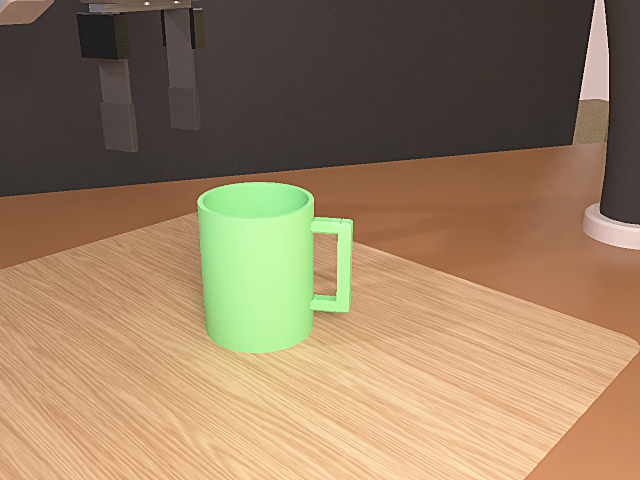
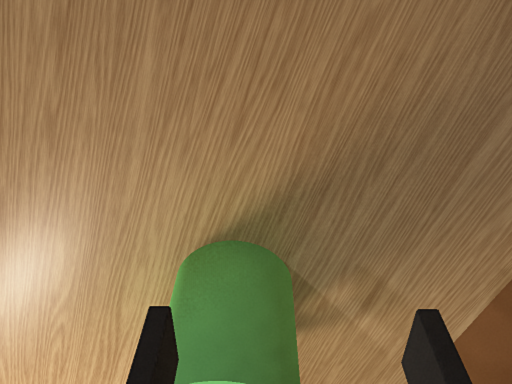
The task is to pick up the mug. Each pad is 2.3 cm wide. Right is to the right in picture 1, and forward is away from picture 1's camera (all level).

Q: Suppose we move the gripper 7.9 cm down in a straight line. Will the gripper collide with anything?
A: No
